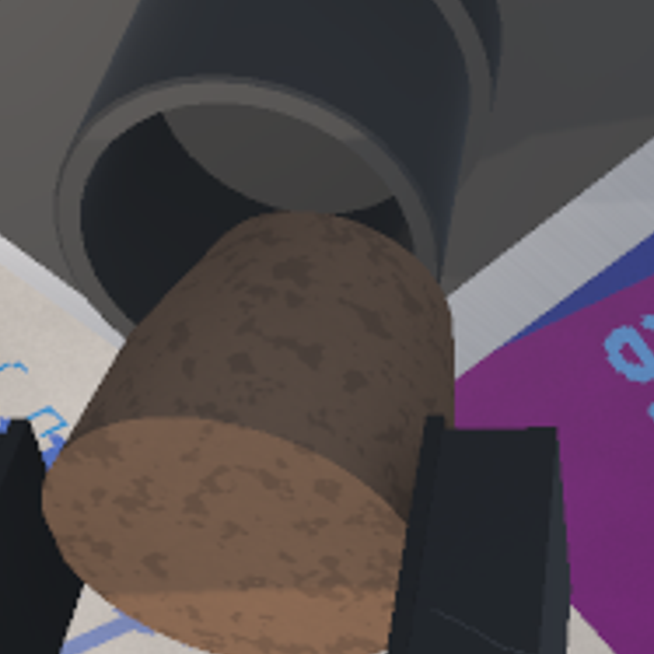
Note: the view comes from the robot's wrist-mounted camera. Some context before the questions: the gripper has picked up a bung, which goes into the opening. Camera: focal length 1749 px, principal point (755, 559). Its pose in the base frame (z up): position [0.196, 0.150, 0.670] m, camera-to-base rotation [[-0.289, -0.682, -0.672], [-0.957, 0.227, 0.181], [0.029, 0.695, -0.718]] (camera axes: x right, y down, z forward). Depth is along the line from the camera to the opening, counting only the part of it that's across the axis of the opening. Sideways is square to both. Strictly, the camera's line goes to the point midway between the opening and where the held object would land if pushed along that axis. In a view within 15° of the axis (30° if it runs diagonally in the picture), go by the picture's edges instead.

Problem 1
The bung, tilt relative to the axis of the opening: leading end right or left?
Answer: Right
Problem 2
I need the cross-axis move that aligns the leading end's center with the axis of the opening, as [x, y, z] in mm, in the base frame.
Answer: [4.8, 5.3, 0.0]
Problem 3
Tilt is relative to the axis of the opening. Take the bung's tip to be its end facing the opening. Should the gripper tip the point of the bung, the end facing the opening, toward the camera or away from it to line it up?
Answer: Away from it
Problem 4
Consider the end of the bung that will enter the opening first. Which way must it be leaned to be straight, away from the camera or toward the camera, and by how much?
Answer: Away from the camera, 9°
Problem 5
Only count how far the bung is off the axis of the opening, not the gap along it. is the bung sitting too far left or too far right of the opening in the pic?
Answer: too far right
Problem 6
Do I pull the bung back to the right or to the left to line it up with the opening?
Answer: left
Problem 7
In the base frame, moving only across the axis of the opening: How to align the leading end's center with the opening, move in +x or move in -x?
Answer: +x
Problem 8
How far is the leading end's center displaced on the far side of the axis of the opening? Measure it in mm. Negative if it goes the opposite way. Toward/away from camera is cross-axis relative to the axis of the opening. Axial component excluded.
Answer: 0.3
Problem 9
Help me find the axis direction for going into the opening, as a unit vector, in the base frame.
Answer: [0.00, 0.00, -1.00]
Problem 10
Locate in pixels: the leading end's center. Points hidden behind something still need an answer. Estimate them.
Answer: (330, 309)
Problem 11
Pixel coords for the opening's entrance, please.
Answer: (250, 249)
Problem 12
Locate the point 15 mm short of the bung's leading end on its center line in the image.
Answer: (278, 444)
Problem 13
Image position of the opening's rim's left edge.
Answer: (81, 198)
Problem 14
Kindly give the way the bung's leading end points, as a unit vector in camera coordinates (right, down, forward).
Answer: [0.10, -0.77, 0.63]
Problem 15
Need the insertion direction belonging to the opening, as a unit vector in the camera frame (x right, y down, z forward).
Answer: [-0.03, -0.70, 0.72]
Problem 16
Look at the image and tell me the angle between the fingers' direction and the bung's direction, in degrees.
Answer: 10
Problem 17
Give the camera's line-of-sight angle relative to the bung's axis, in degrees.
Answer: 46
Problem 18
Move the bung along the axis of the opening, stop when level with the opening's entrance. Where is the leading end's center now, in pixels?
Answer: (337, 280)
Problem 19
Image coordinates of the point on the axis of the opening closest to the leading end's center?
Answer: (241, 279)
